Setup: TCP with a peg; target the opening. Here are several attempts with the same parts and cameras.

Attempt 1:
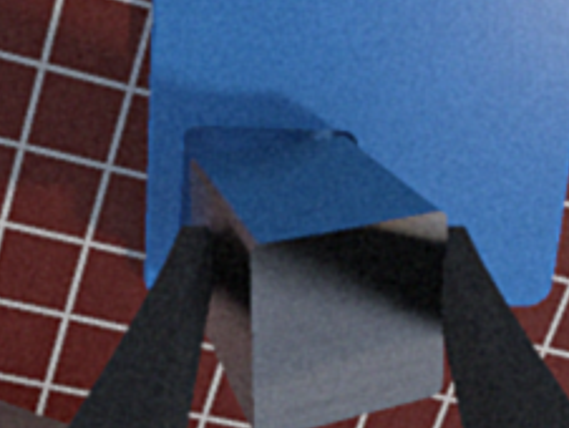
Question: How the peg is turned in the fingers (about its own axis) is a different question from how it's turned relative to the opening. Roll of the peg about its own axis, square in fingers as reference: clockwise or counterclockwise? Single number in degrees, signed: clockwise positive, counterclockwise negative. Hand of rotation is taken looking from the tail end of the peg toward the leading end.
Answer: 0
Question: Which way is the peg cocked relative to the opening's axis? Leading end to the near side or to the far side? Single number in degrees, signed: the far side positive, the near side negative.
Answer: 1
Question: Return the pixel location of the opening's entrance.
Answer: (266, 209)
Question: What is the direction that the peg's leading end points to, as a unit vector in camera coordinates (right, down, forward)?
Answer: [-0.37, -0.19, 0.91]

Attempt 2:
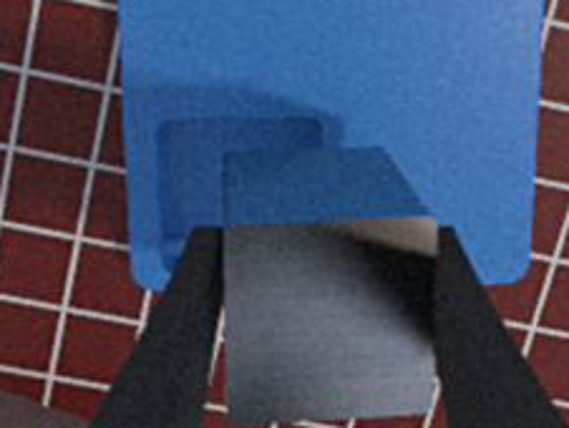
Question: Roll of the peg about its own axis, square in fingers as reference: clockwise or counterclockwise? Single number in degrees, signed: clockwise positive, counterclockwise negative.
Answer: 0
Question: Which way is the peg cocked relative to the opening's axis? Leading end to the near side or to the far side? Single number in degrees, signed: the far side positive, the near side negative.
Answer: 5
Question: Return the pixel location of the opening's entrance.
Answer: (241, 197)
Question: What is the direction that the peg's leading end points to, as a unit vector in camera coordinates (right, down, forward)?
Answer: [-0.12, -0.14, 0.98]

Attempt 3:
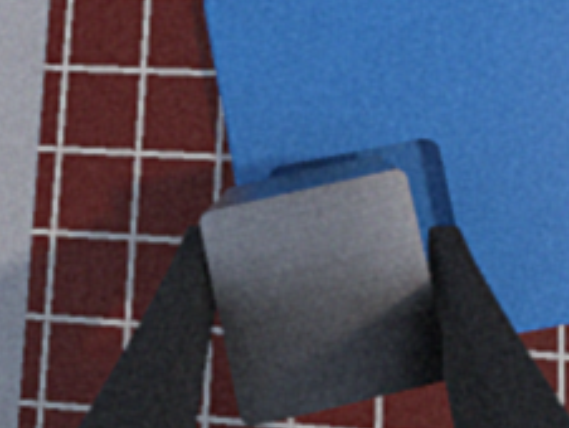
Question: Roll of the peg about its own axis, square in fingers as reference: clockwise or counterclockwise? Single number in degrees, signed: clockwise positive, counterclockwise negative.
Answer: -12
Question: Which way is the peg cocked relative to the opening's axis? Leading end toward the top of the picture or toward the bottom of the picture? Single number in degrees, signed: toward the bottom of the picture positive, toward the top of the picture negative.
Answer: -1
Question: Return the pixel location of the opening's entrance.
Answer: (367, 240)
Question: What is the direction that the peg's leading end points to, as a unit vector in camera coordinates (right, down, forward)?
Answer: [-0.01, 0.10, 1.00]

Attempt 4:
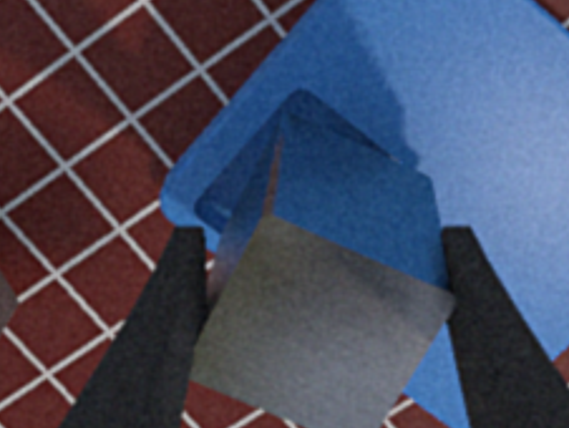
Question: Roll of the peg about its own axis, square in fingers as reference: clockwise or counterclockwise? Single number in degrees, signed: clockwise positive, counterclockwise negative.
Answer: 25
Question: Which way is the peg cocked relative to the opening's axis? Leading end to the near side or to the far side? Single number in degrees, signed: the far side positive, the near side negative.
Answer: -2
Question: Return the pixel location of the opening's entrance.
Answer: (311, 200)
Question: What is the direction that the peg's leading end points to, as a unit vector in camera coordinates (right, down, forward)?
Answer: [0.04, -0.29, 0.96]
